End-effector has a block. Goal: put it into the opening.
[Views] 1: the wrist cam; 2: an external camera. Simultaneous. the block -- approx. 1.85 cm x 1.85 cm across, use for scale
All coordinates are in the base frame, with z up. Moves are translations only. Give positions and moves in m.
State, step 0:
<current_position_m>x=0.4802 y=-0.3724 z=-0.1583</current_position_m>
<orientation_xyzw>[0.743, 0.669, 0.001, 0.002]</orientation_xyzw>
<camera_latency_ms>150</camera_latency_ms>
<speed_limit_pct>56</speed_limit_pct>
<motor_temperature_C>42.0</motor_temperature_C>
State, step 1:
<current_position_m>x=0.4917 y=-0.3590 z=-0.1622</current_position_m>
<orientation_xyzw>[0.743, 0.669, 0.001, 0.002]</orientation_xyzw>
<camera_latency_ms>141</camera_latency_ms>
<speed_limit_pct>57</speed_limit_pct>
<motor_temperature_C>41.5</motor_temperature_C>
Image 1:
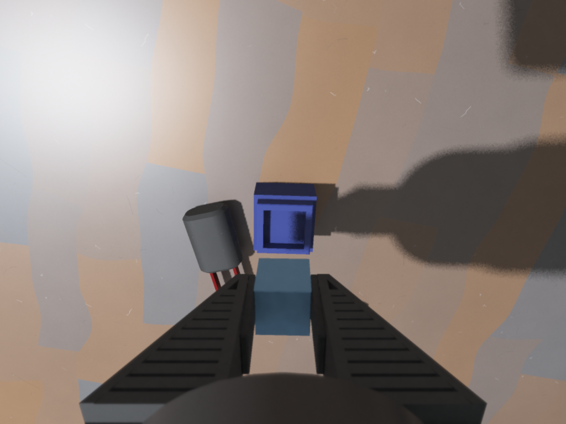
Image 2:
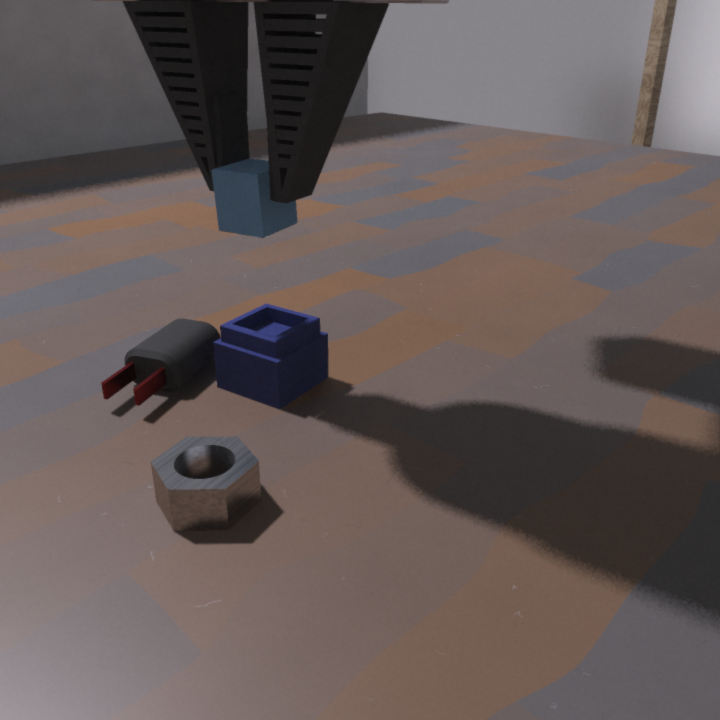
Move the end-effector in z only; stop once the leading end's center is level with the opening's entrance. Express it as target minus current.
x=0.0000 y=0.0000 z=-0.0351
